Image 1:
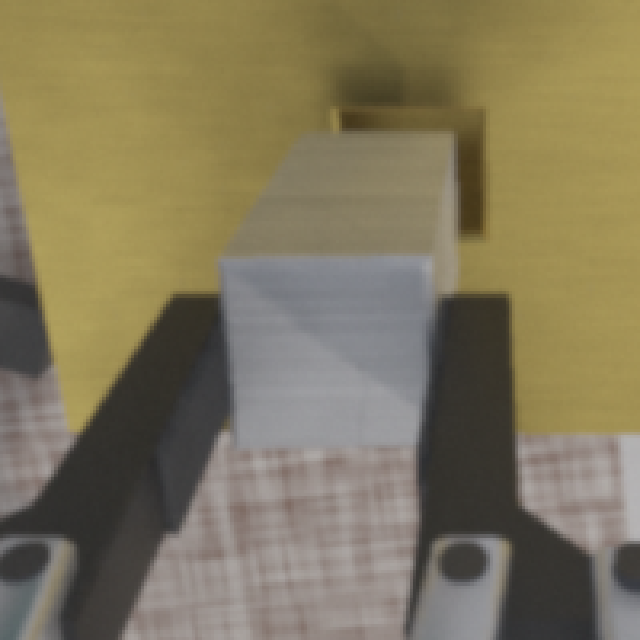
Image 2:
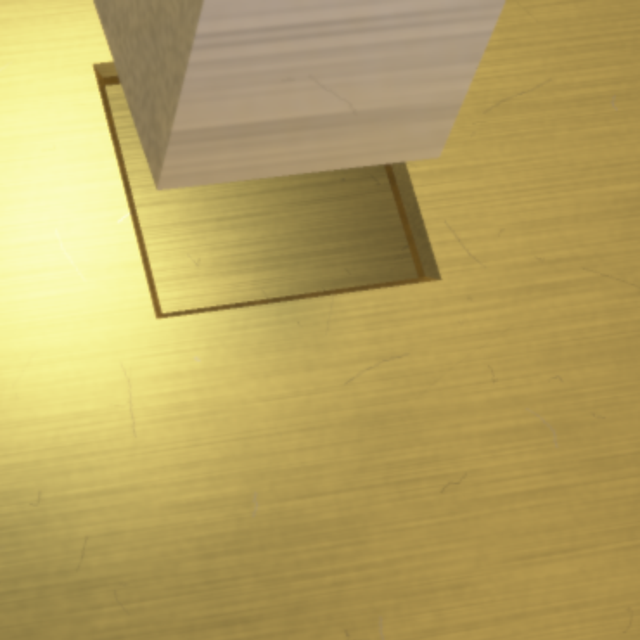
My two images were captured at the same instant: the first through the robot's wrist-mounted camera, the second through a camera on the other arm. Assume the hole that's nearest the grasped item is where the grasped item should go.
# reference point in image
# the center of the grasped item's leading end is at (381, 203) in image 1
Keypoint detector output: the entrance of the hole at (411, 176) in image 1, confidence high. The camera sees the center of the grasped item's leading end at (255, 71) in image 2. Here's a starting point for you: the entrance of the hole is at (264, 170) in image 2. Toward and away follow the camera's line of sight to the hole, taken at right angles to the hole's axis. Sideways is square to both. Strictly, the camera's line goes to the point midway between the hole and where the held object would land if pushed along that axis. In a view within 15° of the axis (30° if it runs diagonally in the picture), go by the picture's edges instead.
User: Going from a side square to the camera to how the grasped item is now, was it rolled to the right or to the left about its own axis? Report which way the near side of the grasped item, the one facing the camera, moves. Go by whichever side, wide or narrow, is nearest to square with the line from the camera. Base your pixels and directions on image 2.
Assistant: right
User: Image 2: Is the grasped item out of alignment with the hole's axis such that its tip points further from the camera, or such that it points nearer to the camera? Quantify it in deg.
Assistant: nearer, 9 degrees
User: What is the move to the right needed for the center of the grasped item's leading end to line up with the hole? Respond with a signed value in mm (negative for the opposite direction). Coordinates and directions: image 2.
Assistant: 4.1
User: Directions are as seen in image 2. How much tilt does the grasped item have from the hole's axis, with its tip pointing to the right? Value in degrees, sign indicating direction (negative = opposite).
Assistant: 4
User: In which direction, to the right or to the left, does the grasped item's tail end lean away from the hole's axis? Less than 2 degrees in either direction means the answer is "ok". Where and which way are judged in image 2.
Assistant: left
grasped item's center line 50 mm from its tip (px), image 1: (336, 335)
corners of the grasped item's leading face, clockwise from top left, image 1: (308, 137), (448, 135), (451, 266), (315, 268)
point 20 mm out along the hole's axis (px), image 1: (398, 233)
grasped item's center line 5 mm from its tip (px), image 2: (267, 30)
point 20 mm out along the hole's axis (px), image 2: (317, 47)
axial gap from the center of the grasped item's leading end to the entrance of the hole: 13.9 mm
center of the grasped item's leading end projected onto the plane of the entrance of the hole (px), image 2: (223, 154)
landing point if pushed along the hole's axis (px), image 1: (391, 165)
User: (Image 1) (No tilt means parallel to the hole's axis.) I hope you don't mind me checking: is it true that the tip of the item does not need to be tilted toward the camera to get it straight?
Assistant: No
